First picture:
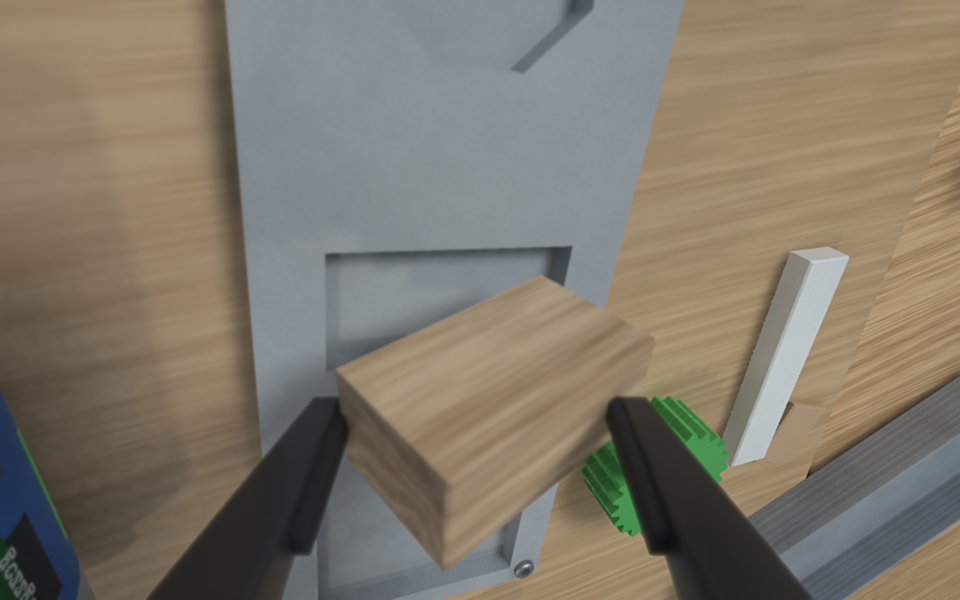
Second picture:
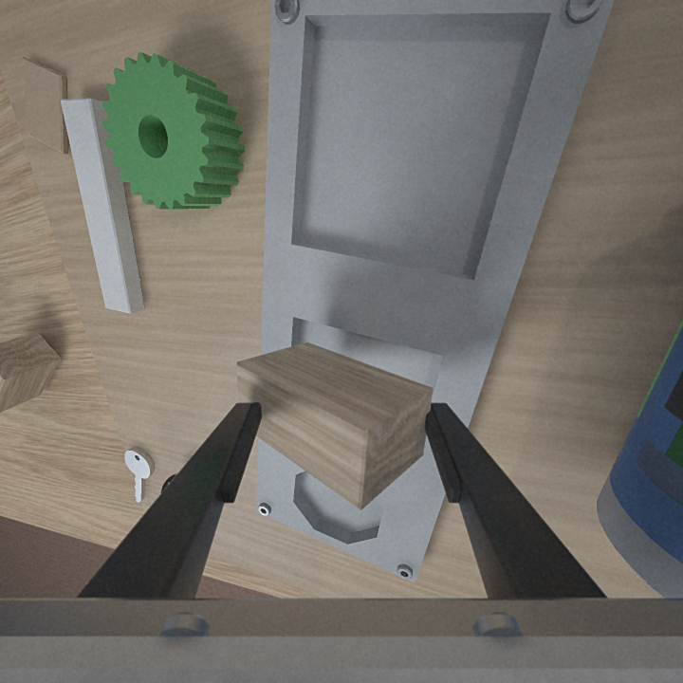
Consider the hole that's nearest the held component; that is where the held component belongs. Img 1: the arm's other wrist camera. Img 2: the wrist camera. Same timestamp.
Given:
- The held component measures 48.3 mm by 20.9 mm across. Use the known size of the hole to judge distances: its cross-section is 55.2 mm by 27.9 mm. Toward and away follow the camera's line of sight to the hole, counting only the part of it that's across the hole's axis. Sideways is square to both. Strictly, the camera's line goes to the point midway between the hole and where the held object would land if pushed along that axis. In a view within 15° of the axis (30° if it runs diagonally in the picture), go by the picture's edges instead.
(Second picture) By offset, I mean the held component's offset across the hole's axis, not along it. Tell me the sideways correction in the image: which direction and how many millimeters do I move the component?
Left, 4.9 mm
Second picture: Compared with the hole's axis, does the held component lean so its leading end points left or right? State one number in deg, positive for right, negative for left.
21
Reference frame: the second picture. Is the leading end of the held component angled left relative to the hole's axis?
No
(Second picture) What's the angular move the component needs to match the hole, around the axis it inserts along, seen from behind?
7 degrees clockwise
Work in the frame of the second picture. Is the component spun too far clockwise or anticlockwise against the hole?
anticlockwise
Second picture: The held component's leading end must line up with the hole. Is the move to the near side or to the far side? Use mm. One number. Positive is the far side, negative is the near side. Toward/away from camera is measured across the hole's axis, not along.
3.9
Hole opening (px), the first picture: (453, 306)
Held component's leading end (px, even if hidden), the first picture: (449, 357)
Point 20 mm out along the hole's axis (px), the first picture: (485, 356)
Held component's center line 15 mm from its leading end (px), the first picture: (502, 399)
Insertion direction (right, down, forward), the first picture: [-0.35, -0.47, 0.81]
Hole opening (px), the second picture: (357, 369)
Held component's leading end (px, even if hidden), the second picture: (360, 392)
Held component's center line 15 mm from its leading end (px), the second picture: (327, 408)
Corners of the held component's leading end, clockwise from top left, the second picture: (309, 343), (432, 388), (422, 451), (308, 394)
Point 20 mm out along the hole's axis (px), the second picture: (338, 396)
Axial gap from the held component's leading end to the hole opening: 16.5 mm
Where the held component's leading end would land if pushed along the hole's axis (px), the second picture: (374, 370)
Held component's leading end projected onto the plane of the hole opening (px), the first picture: (426, 315)
